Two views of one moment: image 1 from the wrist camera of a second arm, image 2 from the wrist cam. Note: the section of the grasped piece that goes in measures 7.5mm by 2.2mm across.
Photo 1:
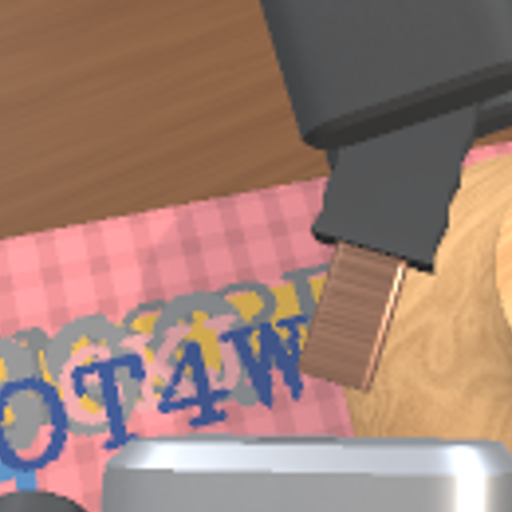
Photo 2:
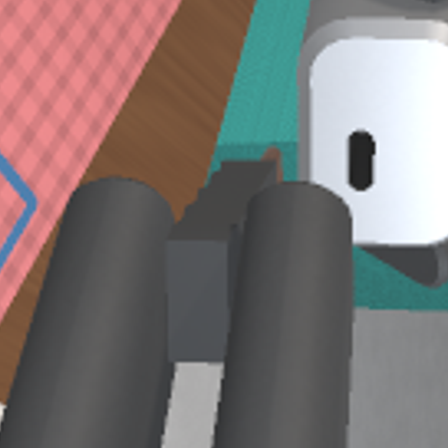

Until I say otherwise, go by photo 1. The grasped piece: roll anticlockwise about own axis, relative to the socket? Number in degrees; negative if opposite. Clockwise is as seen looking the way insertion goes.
2

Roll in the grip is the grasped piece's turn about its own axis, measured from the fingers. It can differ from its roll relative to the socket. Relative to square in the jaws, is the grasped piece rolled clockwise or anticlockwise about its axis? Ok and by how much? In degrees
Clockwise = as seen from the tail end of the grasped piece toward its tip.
2 degrees anticlockwise

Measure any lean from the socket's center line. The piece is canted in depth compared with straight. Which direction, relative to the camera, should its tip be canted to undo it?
Away from the camera

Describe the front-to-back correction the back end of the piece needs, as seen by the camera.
Leaning toward the camera

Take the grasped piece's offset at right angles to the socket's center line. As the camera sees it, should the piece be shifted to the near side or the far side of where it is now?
the near side

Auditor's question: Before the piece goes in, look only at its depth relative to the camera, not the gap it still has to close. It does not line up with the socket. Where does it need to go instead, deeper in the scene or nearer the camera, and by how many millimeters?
Nearer the camera, 10.3 mm

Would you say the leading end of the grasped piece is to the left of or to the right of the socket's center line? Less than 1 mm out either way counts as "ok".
right

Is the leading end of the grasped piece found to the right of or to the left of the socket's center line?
right

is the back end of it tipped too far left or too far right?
right

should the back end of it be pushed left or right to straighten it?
left

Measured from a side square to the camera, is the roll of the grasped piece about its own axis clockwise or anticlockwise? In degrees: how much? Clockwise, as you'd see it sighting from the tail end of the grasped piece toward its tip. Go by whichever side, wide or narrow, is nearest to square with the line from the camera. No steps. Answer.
7 degrees clockwise
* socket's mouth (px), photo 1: (301, 438)
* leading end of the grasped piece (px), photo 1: (332, 382)
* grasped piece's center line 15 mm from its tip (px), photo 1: (379, 233)
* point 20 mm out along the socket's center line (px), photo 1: (314, 209)
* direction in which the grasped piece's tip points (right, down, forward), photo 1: [-0.27, 0.91, -0.30]
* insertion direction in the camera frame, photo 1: [-0.02, 0.97, -0.23]
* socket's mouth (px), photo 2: (360, 160)
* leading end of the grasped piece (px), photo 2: (274, 175)
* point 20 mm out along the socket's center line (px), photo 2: (353, 262)
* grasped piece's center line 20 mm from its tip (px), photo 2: (235, 239)
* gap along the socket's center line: 4.8 mm
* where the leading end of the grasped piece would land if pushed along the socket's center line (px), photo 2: (278, 153)
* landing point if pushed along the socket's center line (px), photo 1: (330, 434)
